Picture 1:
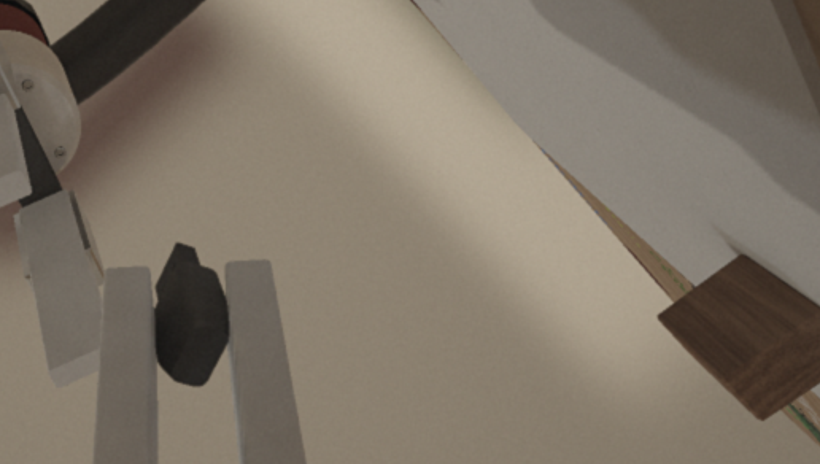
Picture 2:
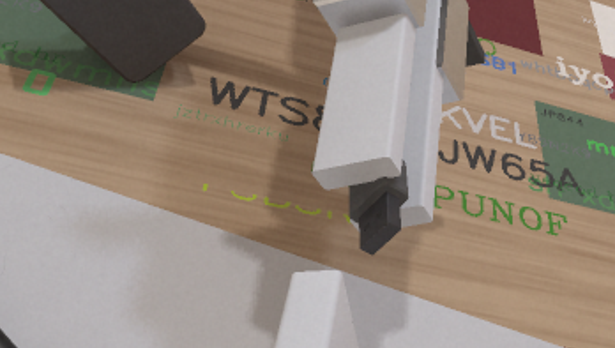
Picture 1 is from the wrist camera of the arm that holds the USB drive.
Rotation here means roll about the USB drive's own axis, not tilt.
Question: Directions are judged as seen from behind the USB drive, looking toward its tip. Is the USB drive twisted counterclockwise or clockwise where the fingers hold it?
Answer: clockwise
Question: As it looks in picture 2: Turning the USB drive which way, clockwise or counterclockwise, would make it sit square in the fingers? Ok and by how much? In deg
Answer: 27° clockwise
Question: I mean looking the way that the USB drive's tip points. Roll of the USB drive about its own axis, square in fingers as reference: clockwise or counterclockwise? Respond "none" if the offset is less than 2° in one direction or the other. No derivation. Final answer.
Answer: clockwise
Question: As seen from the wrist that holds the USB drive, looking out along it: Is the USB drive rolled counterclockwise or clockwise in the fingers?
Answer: clockwise
